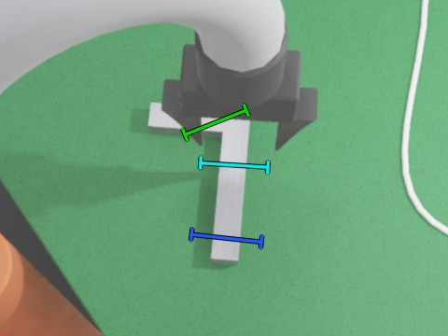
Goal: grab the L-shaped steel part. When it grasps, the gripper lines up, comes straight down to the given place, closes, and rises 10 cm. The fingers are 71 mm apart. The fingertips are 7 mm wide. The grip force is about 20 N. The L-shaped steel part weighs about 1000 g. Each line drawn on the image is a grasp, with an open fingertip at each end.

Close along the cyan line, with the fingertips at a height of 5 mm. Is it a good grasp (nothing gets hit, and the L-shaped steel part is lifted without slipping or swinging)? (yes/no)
yes
